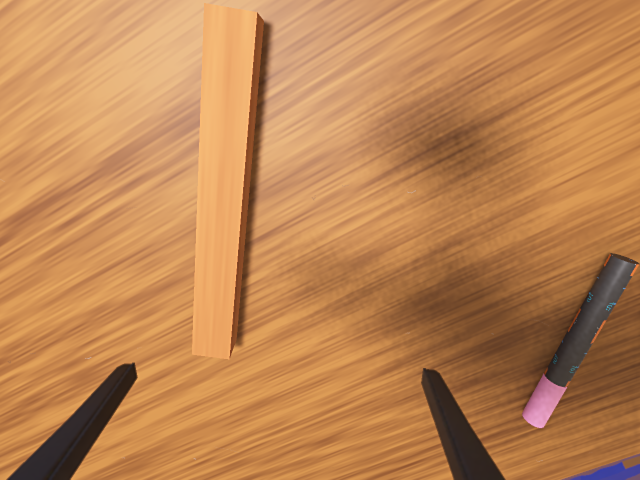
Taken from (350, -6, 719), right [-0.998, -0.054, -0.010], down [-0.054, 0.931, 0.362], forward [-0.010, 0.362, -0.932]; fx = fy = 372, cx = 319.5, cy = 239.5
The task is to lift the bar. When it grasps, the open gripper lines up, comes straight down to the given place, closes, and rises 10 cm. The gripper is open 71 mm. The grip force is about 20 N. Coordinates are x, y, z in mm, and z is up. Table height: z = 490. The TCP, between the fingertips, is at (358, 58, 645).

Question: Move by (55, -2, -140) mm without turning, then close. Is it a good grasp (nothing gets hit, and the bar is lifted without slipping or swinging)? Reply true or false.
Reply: true

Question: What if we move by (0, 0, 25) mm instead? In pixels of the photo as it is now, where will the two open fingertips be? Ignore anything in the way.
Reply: (73, 461) and (454, 469)

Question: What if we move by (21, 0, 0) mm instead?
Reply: (52, 365) and (337, 371)

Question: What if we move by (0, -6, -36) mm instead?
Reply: (184, 282) and (398, 286)

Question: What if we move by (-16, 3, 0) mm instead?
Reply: (201, 383) and (482, 388)

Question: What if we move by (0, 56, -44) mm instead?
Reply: (203, 405) and (375, 409)

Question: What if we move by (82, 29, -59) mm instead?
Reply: (16, 319) and (183, 322)

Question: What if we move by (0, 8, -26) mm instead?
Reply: (178, 334) and (399, 338)

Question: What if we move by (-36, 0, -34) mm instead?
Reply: (291, 305) and (503, 309)
